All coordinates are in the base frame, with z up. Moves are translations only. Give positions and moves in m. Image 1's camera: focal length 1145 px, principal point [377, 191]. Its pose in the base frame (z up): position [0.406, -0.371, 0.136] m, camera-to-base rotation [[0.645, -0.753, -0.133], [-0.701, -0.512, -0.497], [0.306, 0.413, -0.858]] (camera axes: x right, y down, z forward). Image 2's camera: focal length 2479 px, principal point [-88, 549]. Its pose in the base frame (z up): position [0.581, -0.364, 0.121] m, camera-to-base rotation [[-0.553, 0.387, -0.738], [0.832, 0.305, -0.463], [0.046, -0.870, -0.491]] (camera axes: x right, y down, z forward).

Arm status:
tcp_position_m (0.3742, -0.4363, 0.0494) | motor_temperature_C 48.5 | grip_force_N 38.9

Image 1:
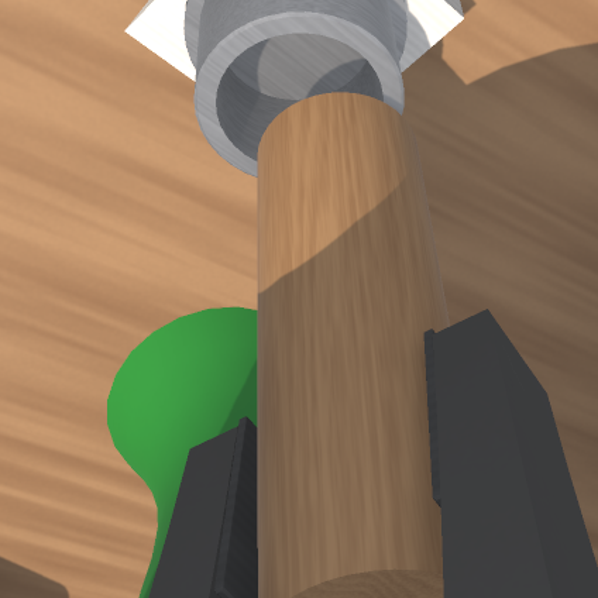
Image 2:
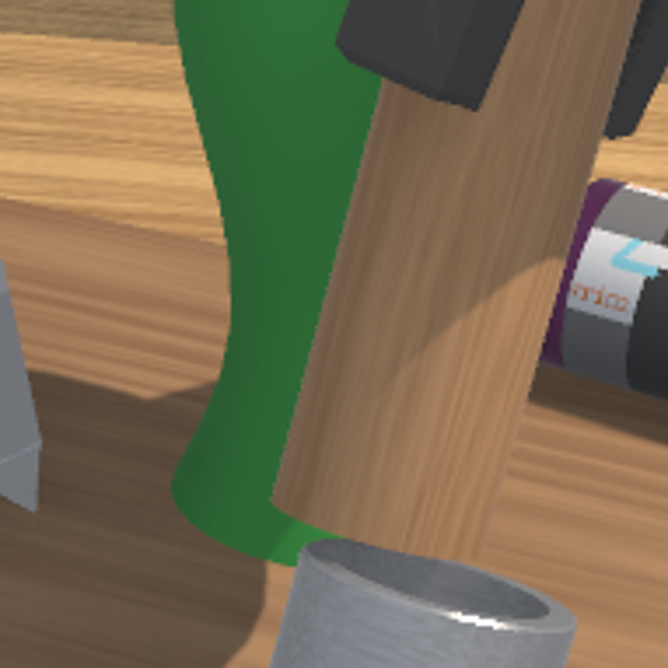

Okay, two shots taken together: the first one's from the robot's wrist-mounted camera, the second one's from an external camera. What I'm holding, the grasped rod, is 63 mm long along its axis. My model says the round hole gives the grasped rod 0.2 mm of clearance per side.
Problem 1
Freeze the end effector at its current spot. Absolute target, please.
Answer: (0.3742, -0.4363, 0.0494)
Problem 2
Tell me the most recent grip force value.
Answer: 38.9 N
